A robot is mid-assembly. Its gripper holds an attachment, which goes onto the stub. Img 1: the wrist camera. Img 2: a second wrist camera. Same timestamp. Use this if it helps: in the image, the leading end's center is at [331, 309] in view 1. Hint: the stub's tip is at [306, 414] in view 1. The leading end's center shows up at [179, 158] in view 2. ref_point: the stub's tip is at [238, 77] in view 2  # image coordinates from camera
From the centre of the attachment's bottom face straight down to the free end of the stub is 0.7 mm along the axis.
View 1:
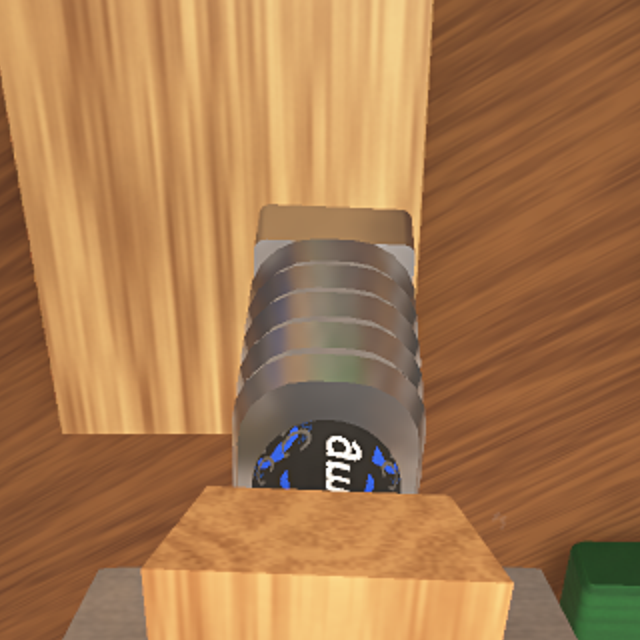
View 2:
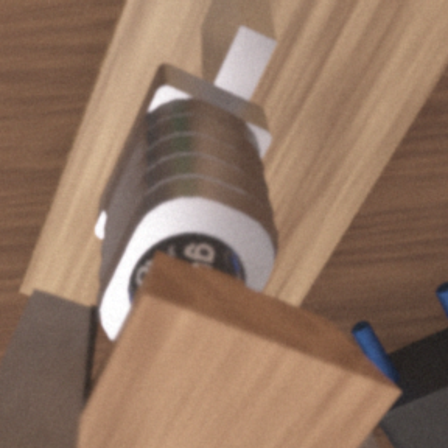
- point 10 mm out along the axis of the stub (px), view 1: [305, 458]
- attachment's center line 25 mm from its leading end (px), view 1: [328, 429]
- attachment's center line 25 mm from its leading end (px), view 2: [184, 244]
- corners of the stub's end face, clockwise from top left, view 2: [241, 25], [277, 42], [236, 124], [202, 110]
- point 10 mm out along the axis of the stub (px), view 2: [241, 106]
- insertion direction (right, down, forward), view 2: [0.00, -0.67, 0.75]
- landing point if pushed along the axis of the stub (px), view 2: [179, 156]
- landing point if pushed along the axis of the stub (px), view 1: [331, 306]

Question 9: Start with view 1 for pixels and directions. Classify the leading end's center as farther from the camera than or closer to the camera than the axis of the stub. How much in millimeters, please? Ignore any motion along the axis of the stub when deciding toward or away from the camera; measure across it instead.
13.9 mm closer

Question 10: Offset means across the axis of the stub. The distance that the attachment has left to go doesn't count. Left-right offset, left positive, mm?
-2.9 mm

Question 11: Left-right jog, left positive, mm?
2.9 mm

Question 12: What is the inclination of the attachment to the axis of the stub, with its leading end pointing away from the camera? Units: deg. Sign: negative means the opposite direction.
-2

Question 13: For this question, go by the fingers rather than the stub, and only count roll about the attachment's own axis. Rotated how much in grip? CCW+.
-2°

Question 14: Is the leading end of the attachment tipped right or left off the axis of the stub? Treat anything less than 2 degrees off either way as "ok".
ok

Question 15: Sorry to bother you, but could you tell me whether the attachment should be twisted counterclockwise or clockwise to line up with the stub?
Counterclockwise

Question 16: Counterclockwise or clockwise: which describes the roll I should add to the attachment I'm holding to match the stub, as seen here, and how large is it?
Counterclockwise, 2°.

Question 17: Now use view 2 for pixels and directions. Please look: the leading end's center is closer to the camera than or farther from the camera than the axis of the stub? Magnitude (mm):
11.2 mm farther

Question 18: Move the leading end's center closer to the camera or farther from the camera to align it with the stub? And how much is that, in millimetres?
11.2 mm closer
